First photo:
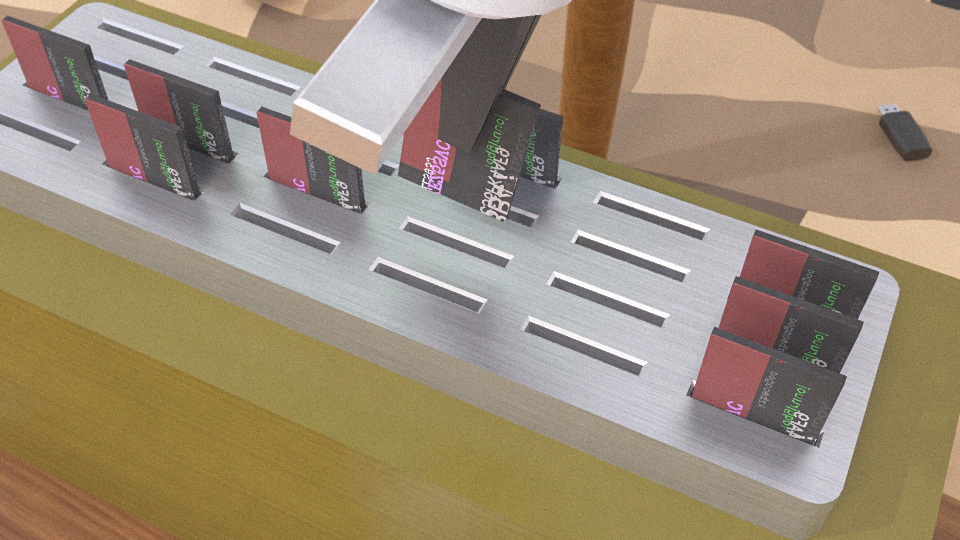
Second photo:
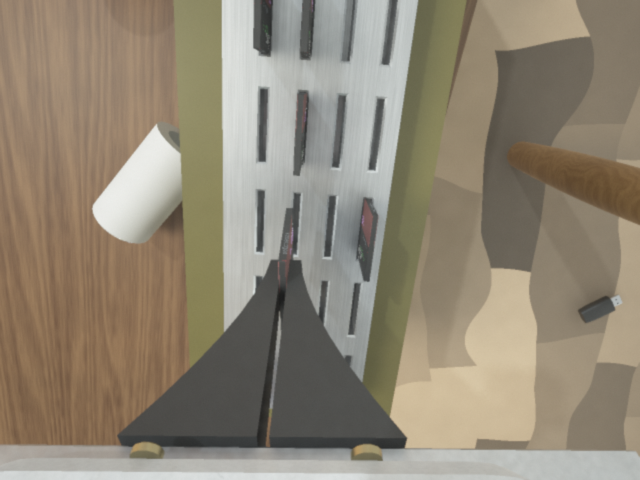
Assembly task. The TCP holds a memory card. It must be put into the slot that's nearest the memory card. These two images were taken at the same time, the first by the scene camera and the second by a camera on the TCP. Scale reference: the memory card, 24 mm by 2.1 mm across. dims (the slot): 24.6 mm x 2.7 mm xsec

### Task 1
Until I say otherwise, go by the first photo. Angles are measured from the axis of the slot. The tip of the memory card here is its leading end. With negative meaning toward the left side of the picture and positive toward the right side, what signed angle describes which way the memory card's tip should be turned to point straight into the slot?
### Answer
+8°

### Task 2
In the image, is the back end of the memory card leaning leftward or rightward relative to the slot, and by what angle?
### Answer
Rightward, 8°

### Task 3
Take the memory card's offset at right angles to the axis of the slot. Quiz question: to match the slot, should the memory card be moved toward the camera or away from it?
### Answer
Away from it

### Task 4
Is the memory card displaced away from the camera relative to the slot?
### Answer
No

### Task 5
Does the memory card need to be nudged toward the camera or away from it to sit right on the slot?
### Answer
Away from it

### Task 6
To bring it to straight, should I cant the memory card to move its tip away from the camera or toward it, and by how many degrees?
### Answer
Tip toward the camera, 4°

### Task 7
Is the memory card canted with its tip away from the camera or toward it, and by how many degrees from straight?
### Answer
Tip away from the camera, 4°

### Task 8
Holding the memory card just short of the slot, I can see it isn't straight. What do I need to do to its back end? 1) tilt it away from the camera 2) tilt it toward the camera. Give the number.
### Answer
1

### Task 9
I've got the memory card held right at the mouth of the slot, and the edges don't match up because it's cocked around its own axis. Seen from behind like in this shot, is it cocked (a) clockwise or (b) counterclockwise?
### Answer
b
